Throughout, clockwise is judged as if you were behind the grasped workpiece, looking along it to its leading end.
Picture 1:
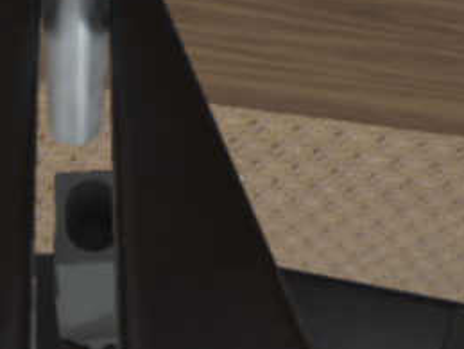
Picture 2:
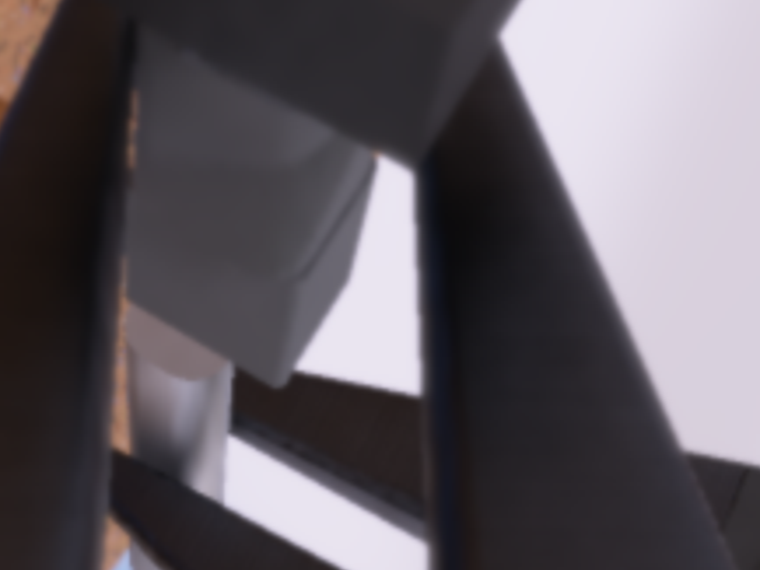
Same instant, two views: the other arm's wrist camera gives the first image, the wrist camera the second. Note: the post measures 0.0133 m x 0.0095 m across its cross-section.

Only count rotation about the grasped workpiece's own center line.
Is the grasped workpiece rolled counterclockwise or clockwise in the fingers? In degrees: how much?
30.2° clockwise

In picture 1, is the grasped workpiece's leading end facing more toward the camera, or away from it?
Toward

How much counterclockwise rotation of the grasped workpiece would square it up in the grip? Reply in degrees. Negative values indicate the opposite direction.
30.2
